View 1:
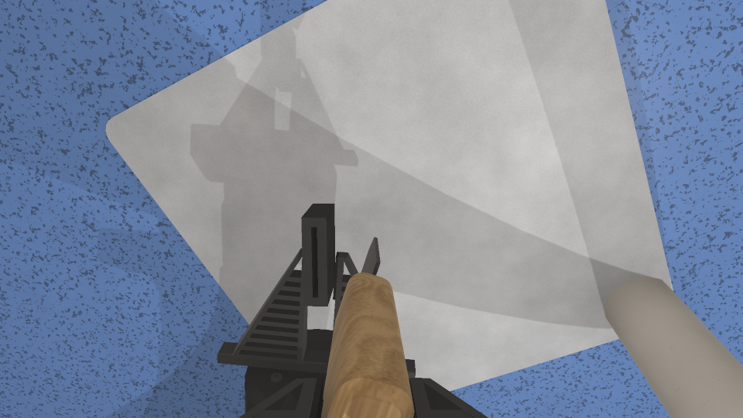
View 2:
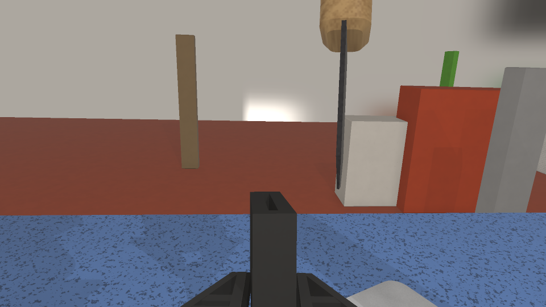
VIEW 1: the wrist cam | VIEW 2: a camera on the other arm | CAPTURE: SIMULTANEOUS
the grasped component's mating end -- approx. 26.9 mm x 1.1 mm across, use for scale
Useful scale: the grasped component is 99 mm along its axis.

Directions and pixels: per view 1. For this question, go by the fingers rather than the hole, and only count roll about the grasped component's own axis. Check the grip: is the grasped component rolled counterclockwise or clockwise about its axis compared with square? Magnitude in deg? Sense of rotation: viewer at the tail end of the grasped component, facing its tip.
clockwise, 18°

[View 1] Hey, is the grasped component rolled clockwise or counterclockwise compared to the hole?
clockwise

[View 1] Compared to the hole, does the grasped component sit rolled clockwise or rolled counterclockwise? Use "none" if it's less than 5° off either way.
clockwise

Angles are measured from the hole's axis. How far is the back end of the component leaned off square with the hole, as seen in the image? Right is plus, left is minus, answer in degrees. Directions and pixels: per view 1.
2°

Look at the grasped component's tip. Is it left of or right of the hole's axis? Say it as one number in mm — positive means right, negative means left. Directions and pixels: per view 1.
18

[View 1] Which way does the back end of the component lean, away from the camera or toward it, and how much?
Toward the camera, 4 degrees.

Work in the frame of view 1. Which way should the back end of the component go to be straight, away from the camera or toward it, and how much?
Away from the camera, 4 degrees.
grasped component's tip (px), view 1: (363, 266)
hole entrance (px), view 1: (314, 263)
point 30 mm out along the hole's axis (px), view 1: (299, 294)
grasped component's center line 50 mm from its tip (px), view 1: (363, 320)
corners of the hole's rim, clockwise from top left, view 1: (311, 227), (316, 227), (318, 297), (312, 297)
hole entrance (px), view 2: (268, 200)
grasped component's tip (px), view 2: (338, 187)
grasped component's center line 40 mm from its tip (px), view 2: (344, 40)
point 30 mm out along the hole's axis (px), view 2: (269, 85)
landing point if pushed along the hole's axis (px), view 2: (338, 199)
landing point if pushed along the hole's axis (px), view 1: (364, 263)

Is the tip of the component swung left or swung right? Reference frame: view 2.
It's swung left.

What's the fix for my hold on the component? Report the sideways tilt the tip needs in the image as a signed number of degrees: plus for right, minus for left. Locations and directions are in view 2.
2°
